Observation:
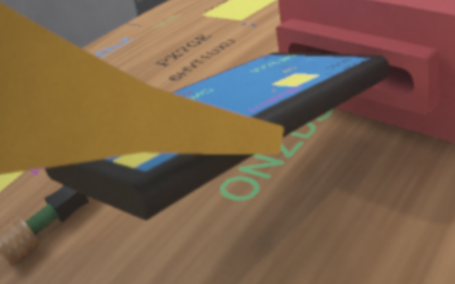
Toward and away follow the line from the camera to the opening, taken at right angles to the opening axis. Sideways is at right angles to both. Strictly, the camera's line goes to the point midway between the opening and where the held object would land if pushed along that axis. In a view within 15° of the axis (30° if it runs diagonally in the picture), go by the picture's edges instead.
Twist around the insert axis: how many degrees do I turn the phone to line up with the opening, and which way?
9°, clockwise
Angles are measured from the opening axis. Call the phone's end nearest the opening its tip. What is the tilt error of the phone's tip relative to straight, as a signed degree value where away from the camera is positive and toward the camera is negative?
+7°
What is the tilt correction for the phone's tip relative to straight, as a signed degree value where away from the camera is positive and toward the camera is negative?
-7°
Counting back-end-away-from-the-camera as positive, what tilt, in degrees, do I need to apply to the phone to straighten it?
7 degrees
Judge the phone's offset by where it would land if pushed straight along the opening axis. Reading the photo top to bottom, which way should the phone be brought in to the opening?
Toward the bottom
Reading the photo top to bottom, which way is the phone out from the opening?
Toward the top
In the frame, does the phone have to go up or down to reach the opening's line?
It has to go down in the frame.
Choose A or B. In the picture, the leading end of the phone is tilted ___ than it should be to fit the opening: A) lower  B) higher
A
